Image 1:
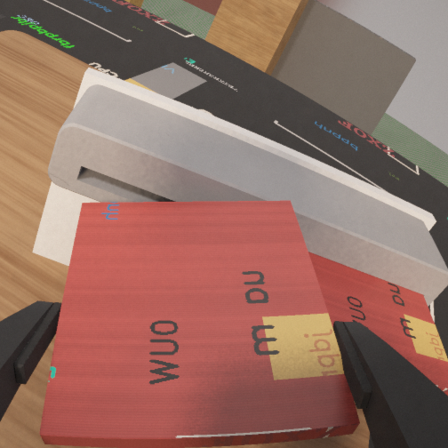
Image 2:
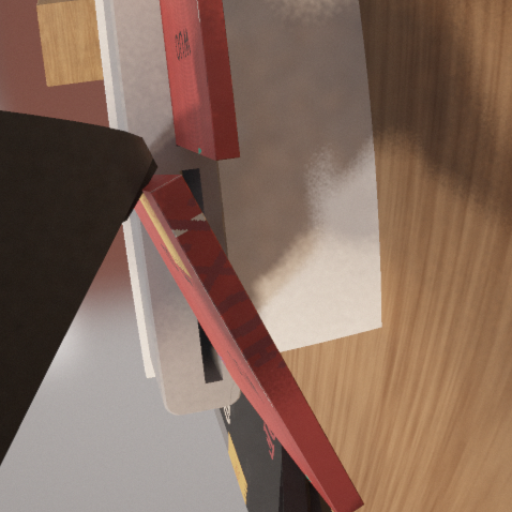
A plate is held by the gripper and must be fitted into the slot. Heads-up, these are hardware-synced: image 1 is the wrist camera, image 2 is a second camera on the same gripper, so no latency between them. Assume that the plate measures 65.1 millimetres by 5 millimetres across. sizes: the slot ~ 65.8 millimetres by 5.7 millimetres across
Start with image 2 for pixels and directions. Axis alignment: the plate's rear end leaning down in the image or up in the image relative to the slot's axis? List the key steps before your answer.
Leading end at [186, 281]
50 mm back along its center line: [229, 328]
If it were straight, that would be at [231, 356]
The difference has a component of 27.4 px up in the image
At about 4.66 px/mm, that's 27.4 / 4.66 = 5.9 mm
Its rear end leans asin(5.9 / 50) = 7° that way, so its leading end points down in the image
Answer: Up
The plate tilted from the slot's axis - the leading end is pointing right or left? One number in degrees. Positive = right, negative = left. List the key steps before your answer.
Leading end at [186, 281]
50 mm back along its center line: [229, 328]
If it were straight, that would be at [231, 356]
The difference has a component of 2.2 px left
At about 5.02 px/mm, that's 2.2 / 5.02 = 0.4 mm
Its rear end leans asin(0.4 / 50) = 0° that way
Answer: 0
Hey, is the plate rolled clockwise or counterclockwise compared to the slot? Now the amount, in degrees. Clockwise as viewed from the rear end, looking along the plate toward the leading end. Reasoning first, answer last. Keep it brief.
Across its leading end, its midline runs from [178, 286] to [193, 277]
Matched to the slot, that would run from [177, 283] to [194, 280]
So it's rolled about 21° counterclockwise
Answer: 21° counterclockwise
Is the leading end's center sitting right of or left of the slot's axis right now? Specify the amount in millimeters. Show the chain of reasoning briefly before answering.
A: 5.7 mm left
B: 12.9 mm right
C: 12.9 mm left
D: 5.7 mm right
Leading end at [186, 281], slot at [202, 282]
Gap along the axis ≈ 4.8 mm
Pushed straight in, it lands at [183, 276]
Its miss has a component of 19.5 px left
Scale that way ≈ 3.45 px/mm
Offset = 19.5 / 3.45 = 5.7 mm
Answer: A
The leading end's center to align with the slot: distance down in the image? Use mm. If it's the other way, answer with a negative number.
+2.0
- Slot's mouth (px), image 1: [174, 208]
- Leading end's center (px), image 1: [187, 207]
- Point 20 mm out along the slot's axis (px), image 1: [168, 248]
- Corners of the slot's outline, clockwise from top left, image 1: [81, 165], [268, 236], [260, 248], [76, 179]
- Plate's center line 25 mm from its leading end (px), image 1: [191, 264]
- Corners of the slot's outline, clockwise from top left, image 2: [179, 170], [199, 168], [223, 380], [205, 383]
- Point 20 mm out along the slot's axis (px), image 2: [218, 305]
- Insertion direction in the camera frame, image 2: [-0.18, -0.10, 0.98]
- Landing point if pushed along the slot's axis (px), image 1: [188, 199]
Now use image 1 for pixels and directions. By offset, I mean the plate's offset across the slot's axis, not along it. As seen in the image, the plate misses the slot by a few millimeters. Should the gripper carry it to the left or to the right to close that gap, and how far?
To the left, 4.0 mm
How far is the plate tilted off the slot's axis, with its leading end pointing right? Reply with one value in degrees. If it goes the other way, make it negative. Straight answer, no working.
-6
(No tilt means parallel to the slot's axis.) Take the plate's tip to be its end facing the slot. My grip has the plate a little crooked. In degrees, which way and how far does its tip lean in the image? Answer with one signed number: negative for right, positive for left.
6°
